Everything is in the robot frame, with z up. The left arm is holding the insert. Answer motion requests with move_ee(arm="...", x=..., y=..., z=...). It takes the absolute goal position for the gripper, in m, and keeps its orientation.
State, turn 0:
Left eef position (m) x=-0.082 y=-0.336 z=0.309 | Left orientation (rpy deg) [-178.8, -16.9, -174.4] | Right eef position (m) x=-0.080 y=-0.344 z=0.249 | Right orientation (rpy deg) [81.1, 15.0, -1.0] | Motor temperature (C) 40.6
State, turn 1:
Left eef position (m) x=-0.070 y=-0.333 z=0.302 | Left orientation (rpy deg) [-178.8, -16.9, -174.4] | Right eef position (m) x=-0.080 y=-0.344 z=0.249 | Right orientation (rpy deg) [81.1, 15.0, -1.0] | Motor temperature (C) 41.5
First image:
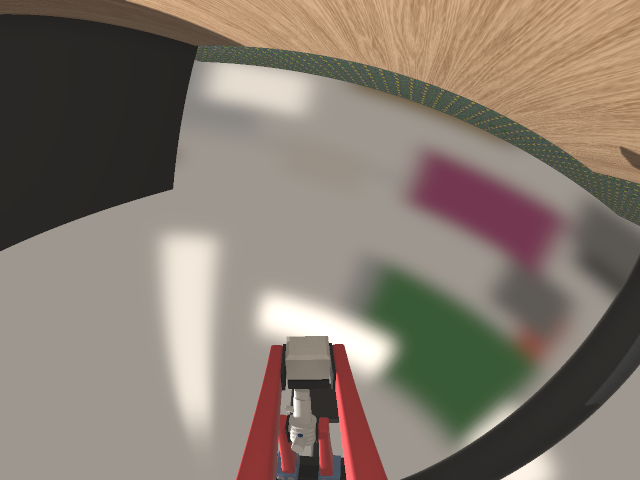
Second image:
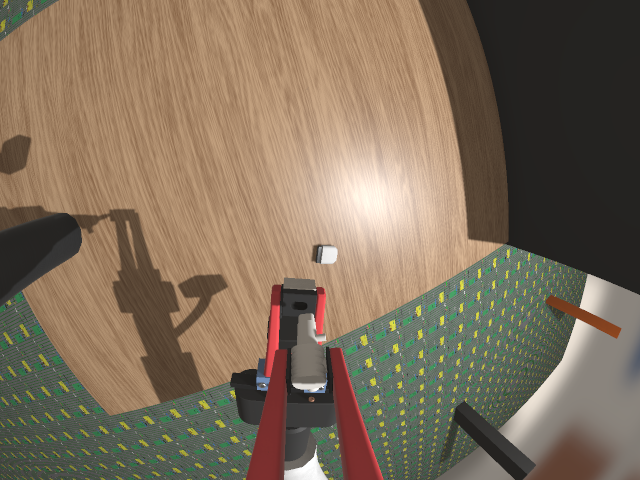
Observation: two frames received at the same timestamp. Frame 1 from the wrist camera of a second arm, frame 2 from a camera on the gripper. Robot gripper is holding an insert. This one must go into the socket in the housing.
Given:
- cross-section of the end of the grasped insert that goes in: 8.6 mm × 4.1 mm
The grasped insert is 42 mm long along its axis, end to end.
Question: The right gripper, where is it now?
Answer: x=-0.080 y=-0.344 z=0.249
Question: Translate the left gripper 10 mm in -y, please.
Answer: move_ee(arm="left", x=-0.070, y=-0.343, z=0.302)
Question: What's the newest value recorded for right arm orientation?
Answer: [81.1, 15.0, -1.0]
